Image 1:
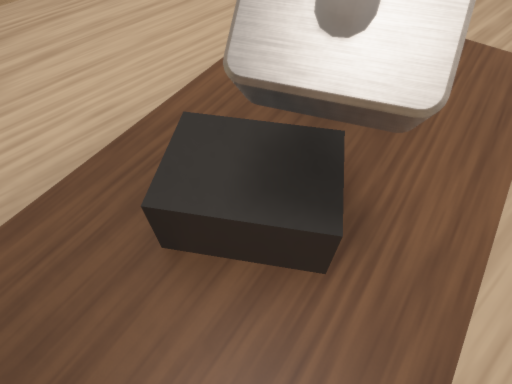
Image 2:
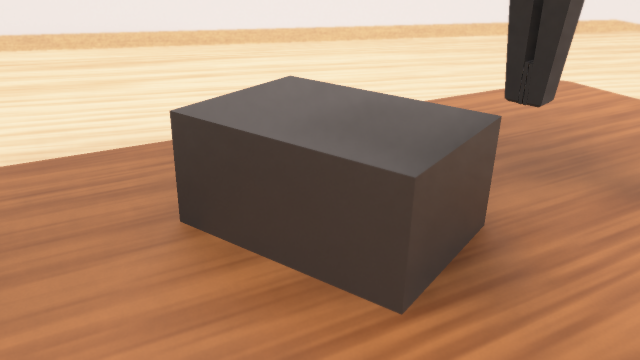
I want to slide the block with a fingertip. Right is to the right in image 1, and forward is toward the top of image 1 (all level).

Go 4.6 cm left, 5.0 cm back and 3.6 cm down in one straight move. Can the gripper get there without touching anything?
No.
